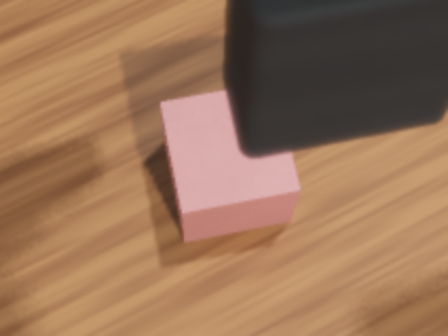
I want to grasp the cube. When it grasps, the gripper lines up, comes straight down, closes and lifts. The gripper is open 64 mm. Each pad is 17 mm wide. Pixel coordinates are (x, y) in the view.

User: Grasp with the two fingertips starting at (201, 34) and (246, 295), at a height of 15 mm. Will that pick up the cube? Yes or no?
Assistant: Yes
